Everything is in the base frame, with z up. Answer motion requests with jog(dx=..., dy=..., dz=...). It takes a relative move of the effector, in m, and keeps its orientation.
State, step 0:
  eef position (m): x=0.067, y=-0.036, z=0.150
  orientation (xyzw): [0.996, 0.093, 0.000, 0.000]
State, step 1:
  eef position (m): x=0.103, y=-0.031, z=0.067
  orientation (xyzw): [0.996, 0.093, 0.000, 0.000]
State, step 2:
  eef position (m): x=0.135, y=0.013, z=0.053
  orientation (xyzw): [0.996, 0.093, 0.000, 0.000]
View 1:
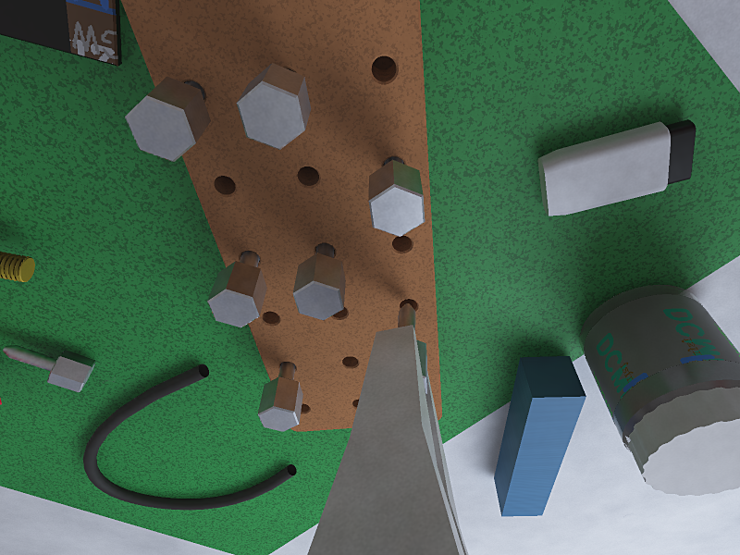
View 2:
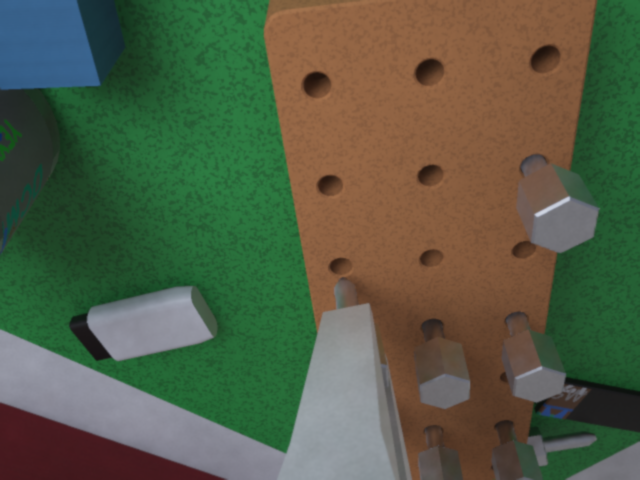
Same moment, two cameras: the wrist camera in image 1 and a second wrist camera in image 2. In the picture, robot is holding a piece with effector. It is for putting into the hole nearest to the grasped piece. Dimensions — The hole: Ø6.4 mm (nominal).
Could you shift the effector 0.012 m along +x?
jog(dx=0.012, dy=0.000, dz=0.000)
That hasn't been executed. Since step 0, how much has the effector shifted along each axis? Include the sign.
x=0.068, y=0.049, z=-0.097
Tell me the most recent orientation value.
[0.996, 0.093, 0.000, 0.000]
